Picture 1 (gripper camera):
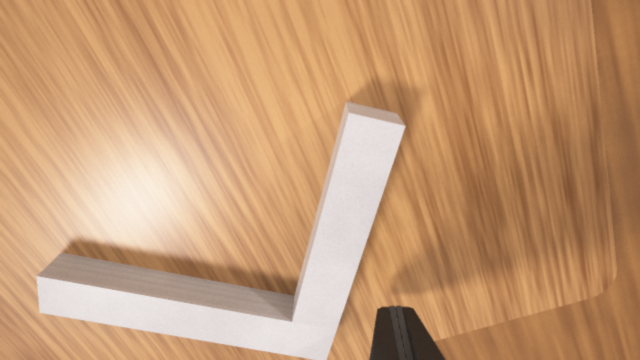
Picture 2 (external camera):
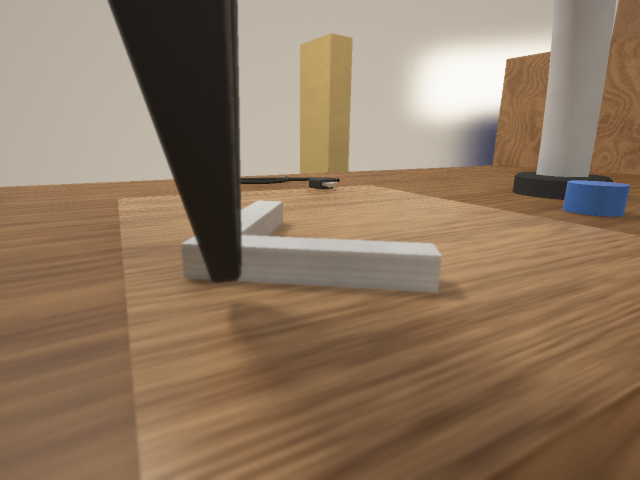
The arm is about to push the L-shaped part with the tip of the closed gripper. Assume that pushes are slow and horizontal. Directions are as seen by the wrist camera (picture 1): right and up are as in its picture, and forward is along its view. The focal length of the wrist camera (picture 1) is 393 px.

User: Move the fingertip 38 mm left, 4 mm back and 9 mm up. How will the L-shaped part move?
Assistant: It slides along with almost no turn.

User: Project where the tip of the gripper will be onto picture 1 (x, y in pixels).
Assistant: [291, 292]

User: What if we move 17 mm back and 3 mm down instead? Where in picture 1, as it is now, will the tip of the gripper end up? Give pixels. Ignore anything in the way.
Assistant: [404, 339]
